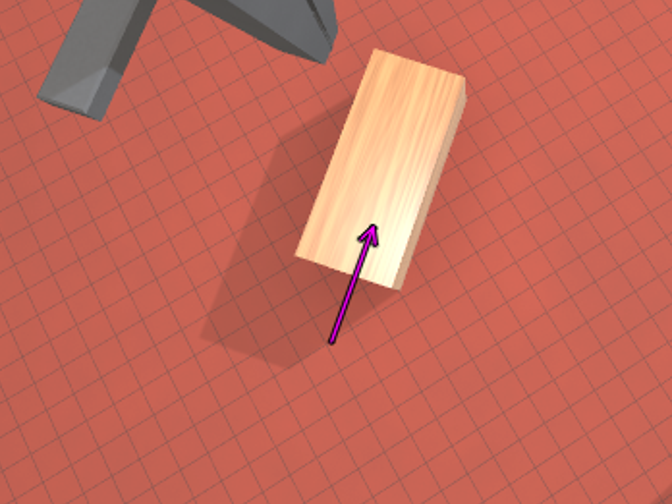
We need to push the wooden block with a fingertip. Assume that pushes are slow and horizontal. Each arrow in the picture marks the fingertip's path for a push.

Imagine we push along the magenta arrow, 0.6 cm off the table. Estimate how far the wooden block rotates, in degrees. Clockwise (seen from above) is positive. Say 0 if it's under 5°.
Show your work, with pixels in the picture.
The push goes from (331, 341) to (373, 227).
In the picture, it goes mostly up.
The center of mass is at (387, 172). Projected to the push's height, it's at (390, 177).
The push's line passes through the center of mass.
Pushing up, through the center of mass, slides it with almost no turn.
Answer: 0
